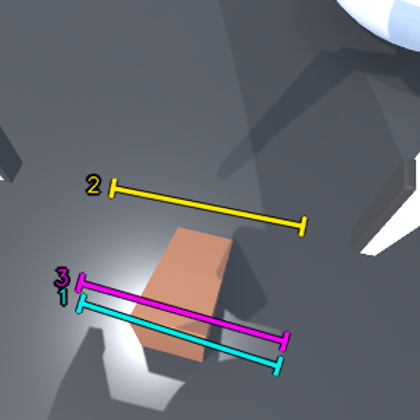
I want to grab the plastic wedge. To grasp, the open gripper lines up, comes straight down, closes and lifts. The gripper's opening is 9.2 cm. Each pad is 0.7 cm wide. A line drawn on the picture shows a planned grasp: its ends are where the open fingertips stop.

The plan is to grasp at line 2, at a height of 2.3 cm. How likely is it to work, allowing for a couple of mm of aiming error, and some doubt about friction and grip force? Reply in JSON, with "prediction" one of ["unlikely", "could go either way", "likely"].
{"prediction": "unlikely"}
